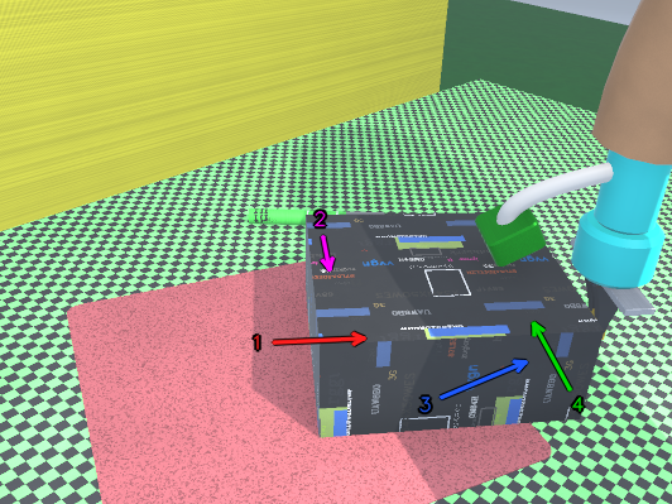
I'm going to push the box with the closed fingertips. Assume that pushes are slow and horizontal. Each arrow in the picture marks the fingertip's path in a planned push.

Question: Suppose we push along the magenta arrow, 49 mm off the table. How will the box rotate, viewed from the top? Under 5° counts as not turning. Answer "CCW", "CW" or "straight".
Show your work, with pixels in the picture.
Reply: The push goes from [323, 236] to [329, 269].
In the picture, it goes mostly down.
The center of mass is at [434, 310]. Projected to the push's height, it's at [435, 300].
The push's line passes left of the center of mass.
Pushing down, left of the center of mass, turns it counterclockwise.
Answer: CCW
